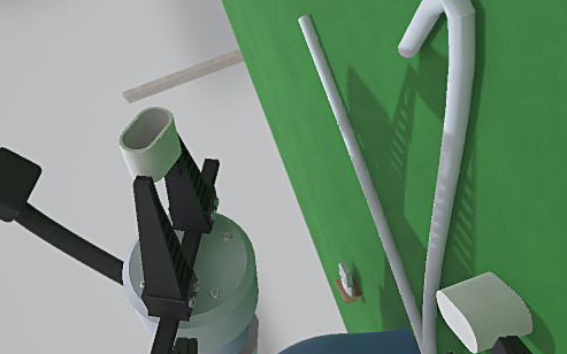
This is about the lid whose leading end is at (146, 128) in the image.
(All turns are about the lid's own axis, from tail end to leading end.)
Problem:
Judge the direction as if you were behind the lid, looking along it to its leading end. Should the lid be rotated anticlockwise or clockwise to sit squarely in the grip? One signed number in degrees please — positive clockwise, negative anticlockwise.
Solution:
+19
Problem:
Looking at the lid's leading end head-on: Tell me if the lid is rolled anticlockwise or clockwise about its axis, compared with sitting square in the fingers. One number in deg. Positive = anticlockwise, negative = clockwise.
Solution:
-19
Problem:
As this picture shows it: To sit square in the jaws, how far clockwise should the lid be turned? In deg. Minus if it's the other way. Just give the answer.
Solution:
-19
